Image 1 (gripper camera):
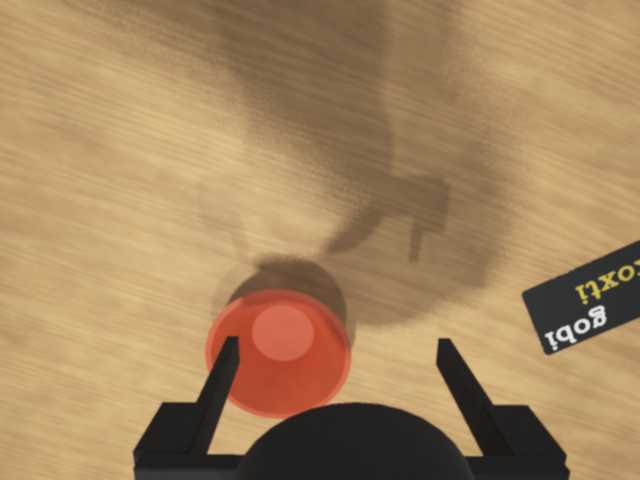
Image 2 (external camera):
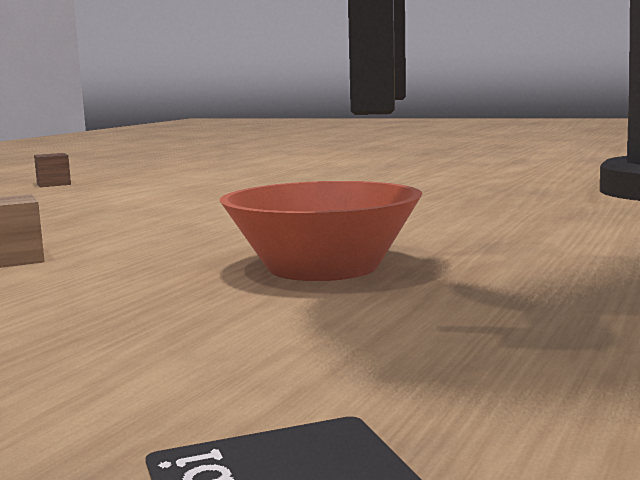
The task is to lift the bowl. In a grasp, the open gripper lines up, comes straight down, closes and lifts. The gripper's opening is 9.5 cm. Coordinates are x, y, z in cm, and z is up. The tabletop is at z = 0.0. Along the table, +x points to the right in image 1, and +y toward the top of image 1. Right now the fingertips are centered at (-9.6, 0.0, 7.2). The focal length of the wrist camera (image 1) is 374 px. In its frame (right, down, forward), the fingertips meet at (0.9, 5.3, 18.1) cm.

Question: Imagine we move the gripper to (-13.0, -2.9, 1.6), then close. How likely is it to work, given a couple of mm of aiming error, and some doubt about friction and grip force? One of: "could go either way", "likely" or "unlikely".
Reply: likely

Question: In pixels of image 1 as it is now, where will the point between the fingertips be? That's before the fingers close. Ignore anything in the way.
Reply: (279, 342)

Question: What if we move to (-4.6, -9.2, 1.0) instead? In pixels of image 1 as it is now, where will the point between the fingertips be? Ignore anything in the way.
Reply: (402, 418)

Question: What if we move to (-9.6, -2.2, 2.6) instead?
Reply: (334, 341)

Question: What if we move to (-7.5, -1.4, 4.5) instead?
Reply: (372, 344)

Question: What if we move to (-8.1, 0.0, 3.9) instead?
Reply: (360, 317)
